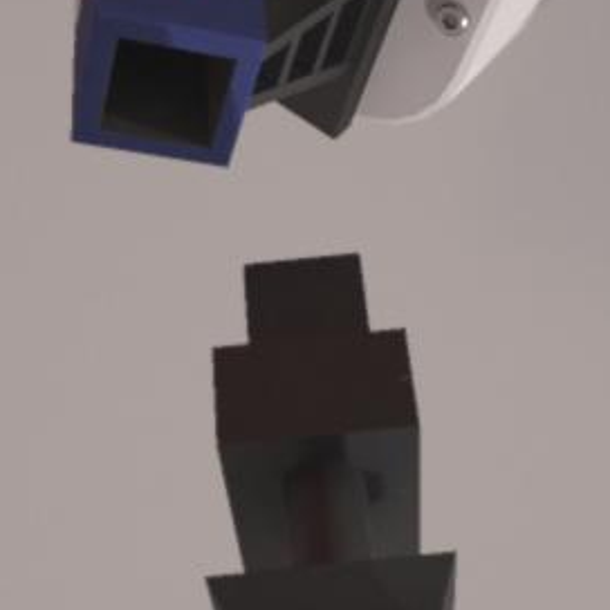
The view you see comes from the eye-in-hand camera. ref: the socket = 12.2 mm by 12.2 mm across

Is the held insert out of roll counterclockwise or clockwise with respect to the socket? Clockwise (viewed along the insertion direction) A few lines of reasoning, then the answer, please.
Across its tip, its midline runs from [251, 300] to [358, 289]
Matched to the socket, that would run from [252, 287] to [356, 302]
So it's rolled about 20° counterclockwise
So: Counterclockwise
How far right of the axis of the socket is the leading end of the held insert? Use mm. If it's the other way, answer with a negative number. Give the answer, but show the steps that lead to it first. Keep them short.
Tip at [305, 295], socket at [166, 96]
Gap along the axis ≈ 20.9 mm
Pushed straight in, it lands at [290, 154]
Its miss has a component of 120.4 px right
Scale that way ≈ 9.24 px/mm
Offset = 120.4 / 9.24 = 13.0 mm
So: +13.0
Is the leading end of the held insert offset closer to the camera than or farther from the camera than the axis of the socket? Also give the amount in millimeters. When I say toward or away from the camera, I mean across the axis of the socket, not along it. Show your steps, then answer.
Tip at [305, 295], socket at [166, 96]
Gap along the axis ≈ 20.9 mm
Pushed straight in, it lands at [290, 154]
Its miss has a component of 64.8 px farther from the camera
Scale that way ≈ 7.17 px/mm
Offset = 64.8 / 7.17 = 9.0 mm
So: Farther, 9.0 mm
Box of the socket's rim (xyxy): [99, 38, 236, 148]
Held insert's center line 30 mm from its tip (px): [329, 544]
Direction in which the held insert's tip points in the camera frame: [-0.09, -0.82, 0.56]
